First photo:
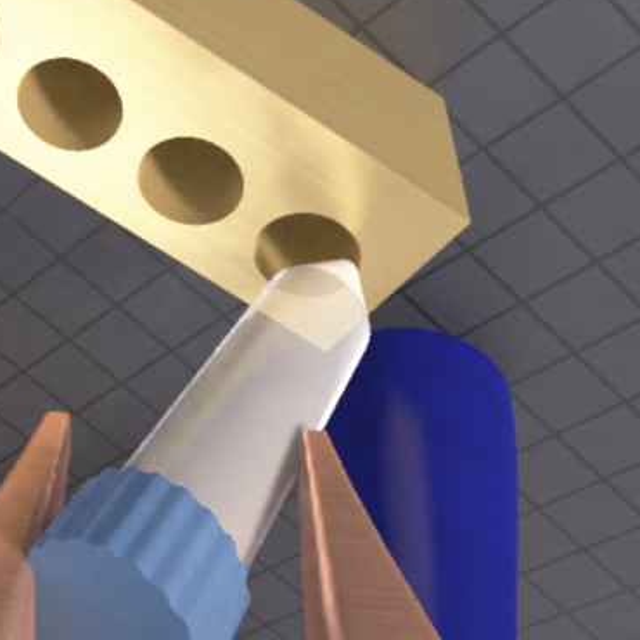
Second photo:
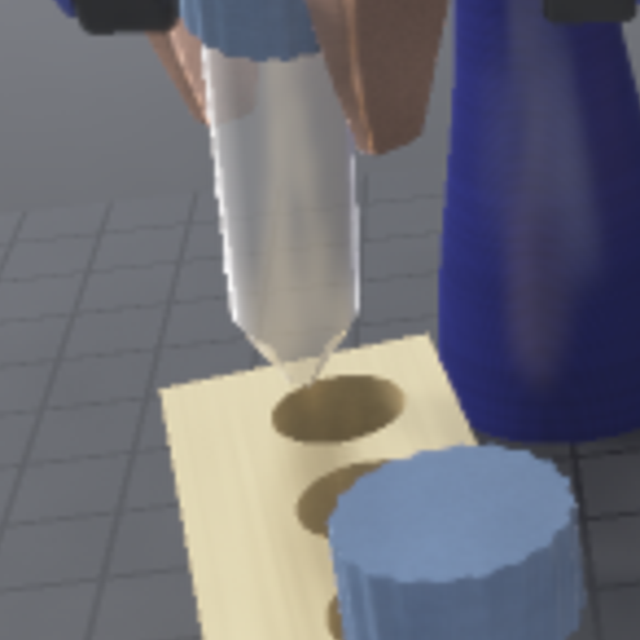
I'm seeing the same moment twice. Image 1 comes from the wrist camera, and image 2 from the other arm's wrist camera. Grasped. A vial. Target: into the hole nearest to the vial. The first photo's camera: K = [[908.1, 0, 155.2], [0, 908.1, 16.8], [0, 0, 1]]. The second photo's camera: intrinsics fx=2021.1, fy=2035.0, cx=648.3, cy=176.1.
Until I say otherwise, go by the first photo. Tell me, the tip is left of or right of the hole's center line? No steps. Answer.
Right
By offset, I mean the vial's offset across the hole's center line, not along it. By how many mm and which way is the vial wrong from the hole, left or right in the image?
6.6 mm right
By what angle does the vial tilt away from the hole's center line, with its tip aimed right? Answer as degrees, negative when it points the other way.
18
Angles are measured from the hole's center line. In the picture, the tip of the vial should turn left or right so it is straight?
left
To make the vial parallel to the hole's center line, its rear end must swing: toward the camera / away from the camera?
Away
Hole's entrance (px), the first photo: [306, 255]
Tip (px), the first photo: [344, 271]
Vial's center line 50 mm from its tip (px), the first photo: [225, 453]
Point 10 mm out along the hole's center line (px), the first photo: [305, 295]
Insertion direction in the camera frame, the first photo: [0.17, -0.44, 0.88]
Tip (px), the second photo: [301, 375]
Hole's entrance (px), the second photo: [338, 408]
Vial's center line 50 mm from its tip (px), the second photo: [281, 114]
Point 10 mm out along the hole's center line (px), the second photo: [328, 345]
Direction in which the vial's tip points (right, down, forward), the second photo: [-0.07, 0.72, 0.69]
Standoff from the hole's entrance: 3.5 mm
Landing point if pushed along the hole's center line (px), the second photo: [305, 396]
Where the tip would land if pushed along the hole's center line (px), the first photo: [344, 257]
